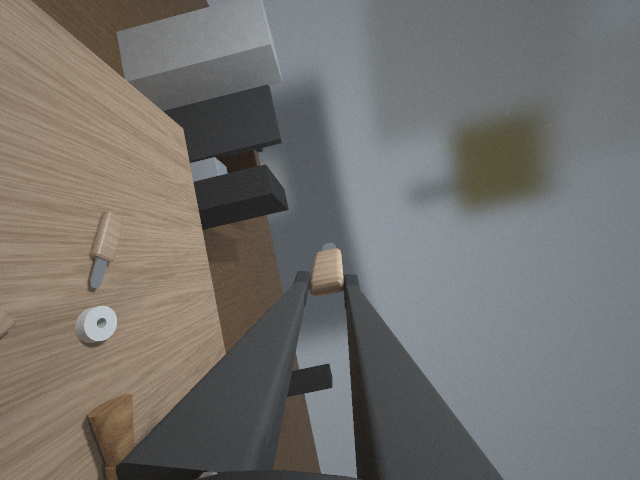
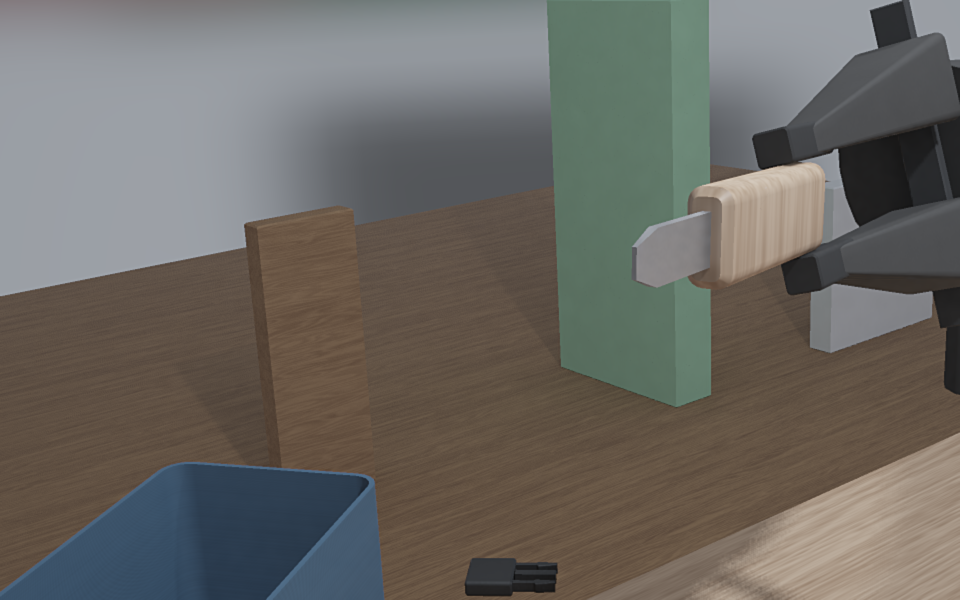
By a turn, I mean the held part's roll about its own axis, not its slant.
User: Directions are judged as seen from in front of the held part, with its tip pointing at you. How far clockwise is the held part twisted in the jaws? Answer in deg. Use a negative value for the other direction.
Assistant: 16
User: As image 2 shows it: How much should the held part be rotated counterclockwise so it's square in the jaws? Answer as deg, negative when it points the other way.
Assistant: 16
